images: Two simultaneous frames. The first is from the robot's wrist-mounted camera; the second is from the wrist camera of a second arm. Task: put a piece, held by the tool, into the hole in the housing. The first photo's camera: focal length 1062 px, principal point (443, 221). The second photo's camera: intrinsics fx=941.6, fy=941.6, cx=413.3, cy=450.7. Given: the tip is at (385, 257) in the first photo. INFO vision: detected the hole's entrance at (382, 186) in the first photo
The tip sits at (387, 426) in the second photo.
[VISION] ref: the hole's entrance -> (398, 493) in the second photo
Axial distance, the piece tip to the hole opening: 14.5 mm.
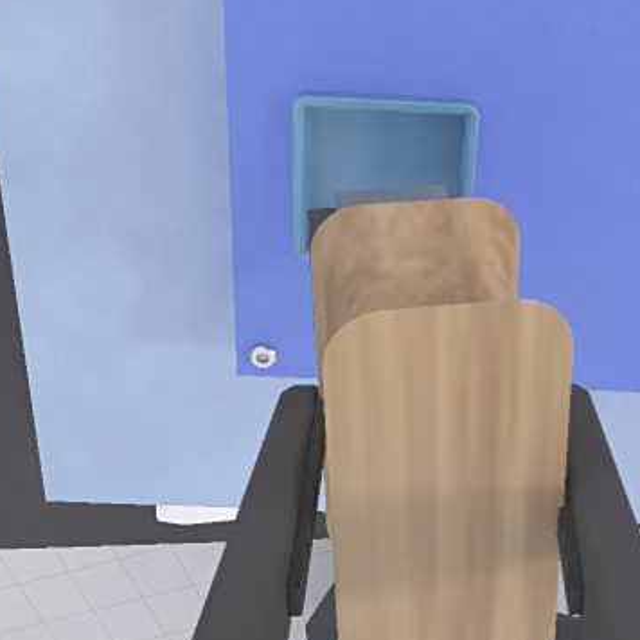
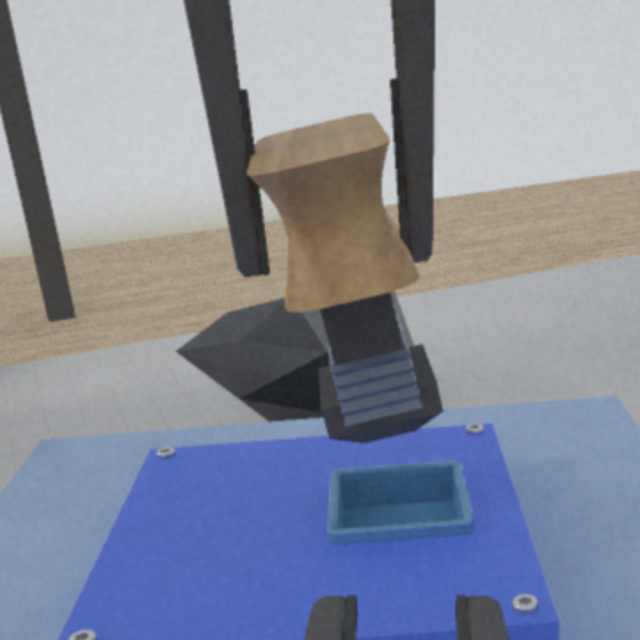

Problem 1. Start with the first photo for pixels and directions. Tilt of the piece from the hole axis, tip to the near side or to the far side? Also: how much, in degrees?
Far side, 2°
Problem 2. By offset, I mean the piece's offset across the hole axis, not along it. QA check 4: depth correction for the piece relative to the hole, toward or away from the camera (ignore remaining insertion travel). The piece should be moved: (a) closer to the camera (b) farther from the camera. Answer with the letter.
a
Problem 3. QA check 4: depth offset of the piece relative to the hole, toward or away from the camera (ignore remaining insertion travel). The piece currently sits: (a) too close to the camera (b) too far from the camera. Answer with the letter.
b
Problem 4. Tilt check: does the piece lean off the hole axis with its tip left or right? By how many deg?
Left, 9°
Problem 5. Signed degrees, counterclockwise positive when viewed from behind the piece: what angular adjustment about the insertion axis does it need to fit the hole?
-3
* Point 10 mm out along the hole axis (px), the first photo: (380, 210)
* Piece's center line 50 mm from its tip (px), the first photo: (428, 434)
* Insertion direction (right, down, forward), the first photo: [-0.01, -0.45, 0.89]
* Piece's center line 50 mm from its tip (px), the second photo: (336, 219)
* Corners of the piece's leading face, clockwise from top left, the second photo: (360, 422), (409, 410), (415, 431), (364, 443)
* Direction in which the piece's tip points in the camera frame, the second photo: [0.21, 0.87, 0.44]
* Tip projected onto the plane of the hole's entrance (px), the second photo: (391, 481)
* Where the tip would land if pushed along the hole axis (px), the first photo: (388, 219)
